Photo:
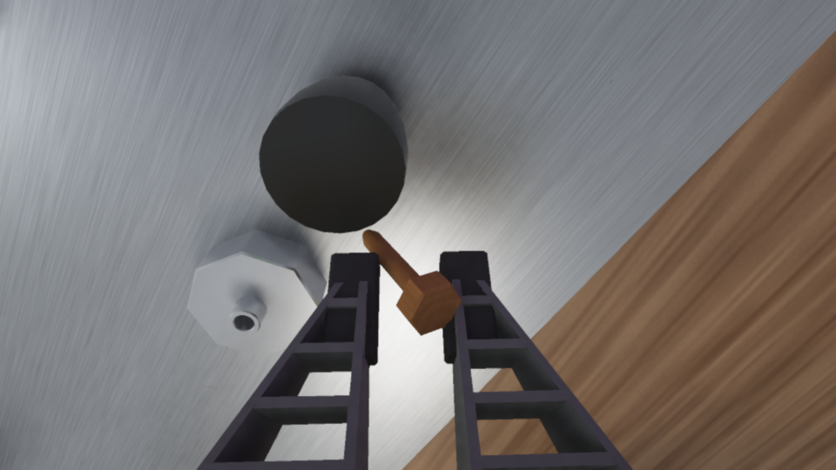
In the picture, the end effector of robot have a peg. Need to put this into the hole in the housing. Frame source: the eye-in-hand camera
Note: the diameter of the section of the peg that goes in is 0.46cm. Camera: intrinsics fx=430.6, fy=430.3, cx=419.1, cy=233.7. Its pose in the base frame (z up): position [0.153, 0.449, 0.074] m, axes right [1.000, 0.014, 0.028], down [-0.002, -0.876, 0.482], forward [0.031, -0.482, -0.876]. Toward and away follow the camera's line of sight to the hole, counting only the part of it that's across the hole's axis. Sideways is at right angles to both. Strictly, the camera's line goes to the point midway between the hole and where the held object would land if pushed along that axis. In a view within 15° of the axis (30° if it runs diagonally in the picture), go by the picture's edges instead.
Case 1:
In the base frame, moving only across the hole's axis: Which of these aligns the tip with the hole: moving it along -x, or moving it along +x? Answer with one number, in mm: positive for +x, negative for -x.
-35.0
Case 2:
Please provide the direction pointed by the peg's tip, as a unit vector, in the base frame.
[-0.46, 0.01, -0.89]
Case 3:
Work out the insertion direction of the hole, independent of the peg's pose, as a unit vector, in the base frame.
[0.00, 0.00, -1.00]
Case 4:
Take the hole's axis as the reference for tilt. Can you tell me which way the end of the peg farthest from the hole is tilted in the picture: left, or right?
Right
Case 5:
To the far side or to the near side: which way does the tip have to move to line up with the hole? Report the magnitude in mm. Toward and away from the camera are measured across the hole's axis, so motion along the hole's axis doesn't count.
40.3 mm to the far side
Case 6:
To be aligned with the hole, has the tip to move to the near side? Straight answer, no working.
no
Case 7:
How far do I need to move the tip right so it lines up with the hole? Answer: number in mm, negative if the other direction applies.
-21.1
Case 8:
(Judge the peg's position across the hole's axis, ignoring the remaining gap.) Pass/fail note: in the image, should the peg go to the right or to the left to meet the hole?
To the left
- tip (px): (367,234)
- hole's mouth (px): (243,323)
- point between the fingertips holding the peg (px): (409,259)
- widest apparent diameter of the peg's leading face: 12 px
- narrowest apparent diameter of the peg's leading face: 10 px
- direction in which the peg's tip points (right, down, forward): [-0.48, -0.43, 0.76]
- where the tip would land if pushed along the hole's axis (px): (368,228)
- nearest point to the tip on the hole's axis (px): (240,330)
